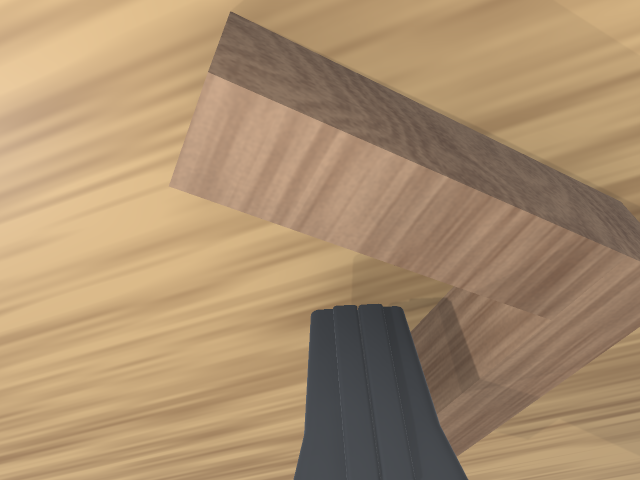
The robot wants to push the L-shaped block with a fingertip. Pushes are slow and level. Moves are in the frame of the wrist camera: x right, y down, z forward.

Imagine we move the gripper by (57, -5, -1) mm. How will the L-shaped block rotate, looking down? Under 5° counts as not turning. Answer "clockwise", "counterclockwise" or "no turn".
counterclockwise

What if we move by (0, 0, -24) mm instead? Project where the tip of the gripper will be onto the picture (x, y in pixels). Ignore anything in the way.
(366, 361)

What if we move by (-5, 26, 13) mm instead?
(335, 422)

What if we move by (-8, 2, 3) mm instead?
(324, 339)

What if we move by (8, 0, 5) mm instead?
(388, 331)
